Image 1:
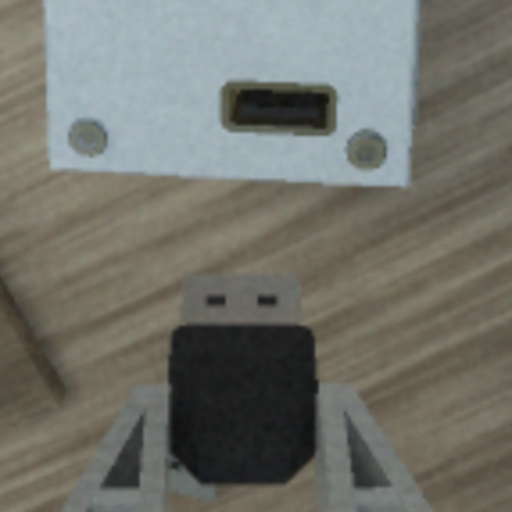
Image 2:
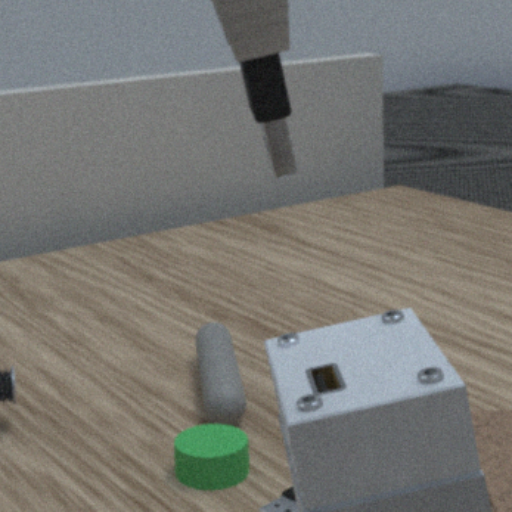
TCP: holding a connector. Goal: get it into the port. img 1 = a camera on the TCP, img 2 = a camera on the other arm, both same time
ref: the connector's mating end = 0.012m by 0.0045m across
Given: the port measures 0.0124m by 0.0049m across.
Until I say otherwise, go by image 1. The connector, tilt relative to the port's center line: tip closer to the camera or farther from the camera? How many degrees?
0°
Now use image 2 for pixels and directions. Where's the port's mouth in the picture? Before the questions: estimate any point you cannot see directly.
[325, 379]
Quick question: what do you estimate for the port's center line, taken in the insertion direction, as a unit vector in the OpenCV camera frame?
[0.21, 0.96, 0.20]
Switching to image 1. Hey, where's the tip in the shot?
[240, 290]
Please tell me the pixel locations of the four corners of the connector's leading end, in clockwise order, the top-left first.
[182, 272], [299, 272], [298, 309], [182, 309]
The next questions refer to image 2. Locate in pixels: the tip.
[282, 167]
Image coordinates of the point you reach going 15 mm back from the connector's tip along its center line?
[267, 97]
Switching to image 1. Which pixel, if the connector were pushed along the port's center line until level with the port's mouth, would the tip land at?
[278, 107]
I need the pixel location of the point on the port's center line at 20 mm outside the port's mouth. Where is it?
[264, 179]
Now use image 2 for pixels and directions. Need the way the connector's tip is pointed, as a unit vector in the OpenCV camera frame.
[0.22, 0.93, 0.31]
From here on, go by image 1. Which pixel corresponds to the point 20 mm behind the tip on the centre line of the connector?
[242, 399]
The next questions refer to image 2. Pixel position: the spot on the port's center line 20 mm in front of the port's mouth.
[307, 290]
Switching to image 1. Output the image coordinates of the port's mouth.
[278, 108]
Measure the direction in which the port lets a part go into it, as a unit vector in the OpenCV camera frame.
[0.11, -0.35, 0.93]
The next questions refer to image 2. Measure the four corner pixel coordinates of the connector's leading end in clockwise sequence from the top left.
[268, 161], [289, 156], [298, 173], [276, 179]
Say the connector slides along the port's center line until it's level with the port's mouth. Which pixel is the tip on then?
[326, 378]
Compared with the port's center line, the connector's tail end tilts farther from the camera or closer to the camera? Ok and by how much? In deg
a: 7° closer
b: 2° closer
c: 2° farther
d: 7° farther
a
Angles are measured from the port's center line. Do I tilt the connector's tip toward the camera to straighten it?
Yes.
